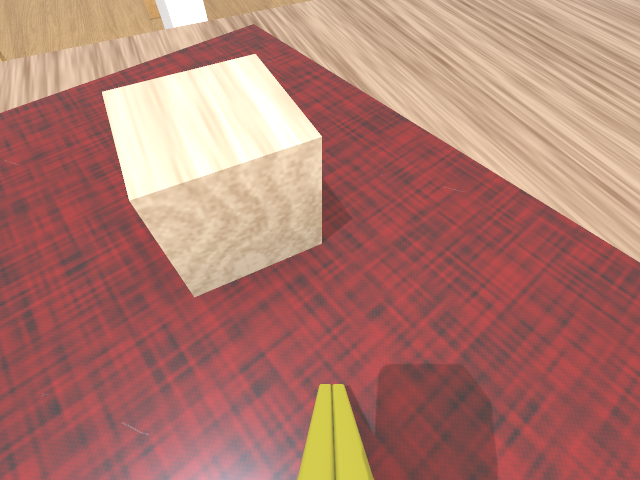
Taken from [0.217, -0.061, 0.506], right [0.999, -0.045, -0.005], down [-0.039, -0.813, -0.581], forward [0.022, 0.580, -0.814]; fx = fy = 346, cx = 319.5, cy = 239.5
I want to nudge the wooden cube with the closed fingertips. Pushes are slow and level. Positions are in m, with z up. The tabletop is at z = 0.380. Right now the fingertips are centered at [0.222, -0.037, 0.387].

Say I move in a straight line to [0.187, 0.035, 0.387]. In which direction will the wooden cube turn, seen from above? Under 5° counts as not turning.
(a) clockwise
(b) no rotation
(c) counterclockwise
b

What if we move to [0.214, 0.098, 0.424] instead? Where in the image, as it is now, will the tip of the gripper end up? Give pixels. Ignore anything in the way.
[298, 62]

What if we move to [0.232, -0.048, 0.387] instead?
[369, 430]

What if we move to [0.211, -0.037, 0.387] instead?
[298, 395]
